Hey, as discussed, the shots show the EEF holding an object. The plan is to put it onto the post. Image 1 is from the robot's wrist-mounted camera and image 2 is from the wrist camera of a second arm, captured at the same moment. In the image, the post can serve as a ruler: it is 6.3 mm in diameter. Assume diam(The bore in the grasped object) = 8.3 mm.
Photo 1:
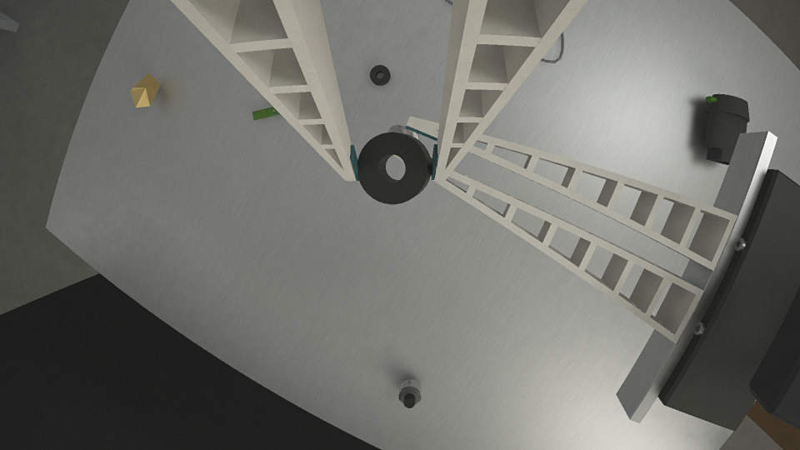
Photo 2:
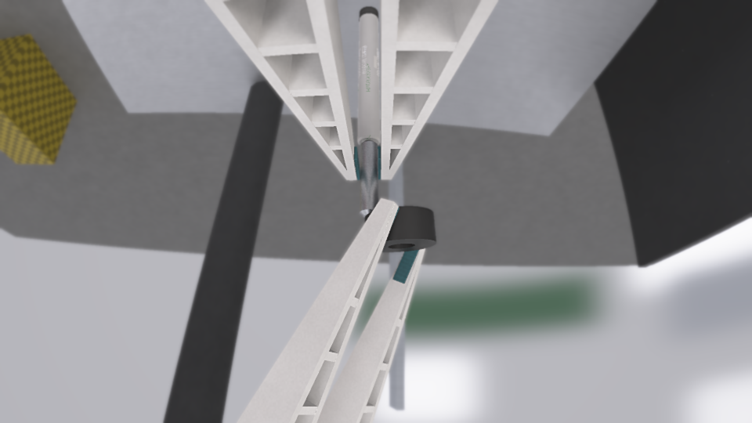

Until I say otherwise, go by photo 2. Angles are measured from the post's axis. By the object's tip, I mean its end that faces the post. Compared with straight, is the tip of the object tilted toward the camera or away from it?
The tip is tilted 7° toward the camera.
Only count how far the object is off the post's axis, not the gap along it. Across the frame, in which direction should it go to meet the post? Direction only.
left
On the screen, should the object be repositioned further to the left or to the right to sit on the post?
It should be repositioned further to the left.
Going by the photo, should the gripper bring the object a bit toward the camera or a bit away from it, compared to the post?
A bit away from the camera, 4 mm.
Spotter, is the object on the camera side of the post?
Yes
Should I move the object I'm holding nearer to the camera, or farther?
I should move it farther.
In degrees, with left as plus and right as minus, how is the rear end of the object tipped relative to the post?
-3°
